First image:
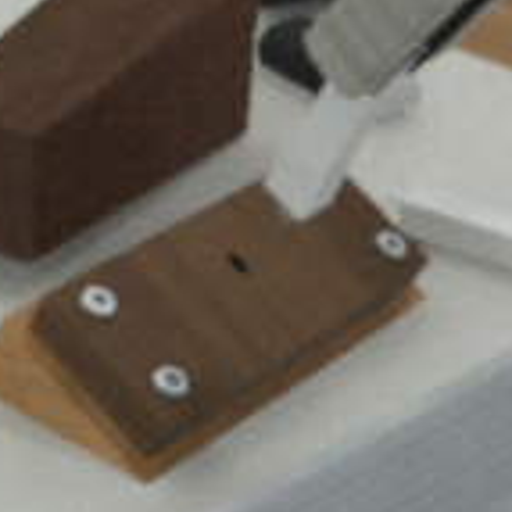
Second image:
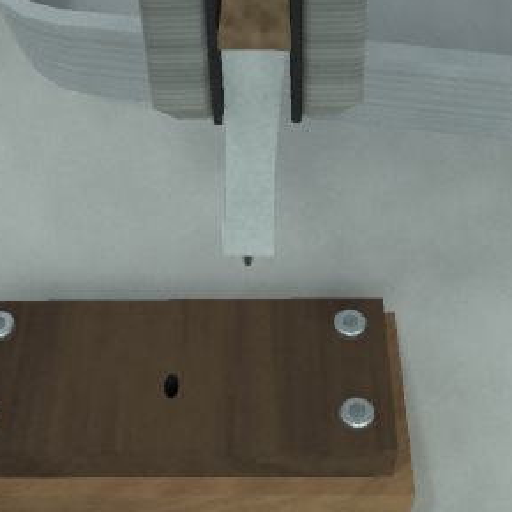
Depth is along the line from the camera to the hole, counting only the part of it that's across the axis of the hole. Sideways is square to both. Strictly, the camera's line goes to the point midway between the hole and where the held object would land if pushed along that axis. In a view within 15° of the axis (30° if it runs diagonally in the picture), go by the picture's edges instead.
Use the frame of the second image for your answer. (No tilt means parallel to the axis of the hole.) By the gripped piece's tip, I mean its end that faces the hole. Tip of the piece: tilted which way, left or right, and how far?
1.8° to the left

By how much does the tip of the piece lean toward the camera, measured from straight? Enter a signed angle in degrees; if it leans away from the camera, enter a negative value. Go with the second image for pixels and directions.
-2.2°

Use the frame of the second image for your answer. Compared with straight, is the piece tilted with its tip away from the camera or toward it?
It's tilted with its tip away from the camera.

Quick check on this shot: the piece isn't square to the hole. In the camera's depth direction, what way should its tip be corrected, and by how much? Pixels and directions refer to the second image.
Toward the camera, 2.2°

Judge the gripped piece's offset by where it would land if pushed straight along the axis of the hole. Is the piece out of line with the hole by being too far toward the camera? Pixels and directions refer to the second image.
No

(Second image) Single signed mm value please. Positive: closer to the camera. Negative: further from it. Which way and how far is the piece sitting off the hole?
-4.2

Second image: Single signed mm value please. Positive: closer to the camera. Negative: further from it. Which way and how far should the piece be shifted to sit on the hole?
4.2

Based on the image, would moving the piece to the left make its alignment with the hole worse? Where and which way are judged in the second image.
No

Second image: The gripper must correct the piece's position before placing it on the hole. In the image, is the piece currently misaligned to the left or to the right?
To the right

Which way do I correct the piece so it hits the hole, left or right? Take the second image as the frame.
left
